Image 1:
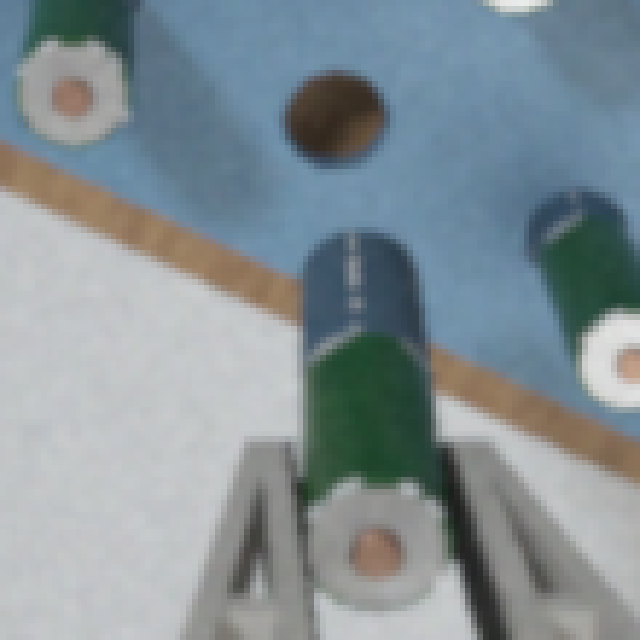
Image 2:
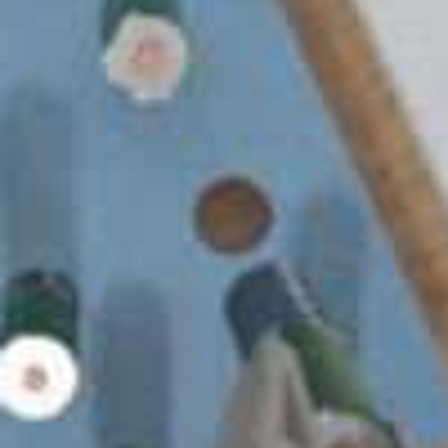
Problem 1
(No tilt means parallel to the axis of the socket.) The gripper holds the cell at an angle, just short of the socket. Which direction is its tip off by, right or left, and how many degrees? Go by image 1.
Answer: Right, 3.0 degrees
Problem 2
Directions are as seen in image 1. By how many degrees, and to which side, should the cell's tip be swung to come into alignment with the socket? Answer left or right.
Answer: 3.0 degrees, left
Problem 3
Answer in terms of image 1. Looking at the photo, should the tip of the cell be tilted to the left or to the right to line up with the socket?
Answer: To the left.
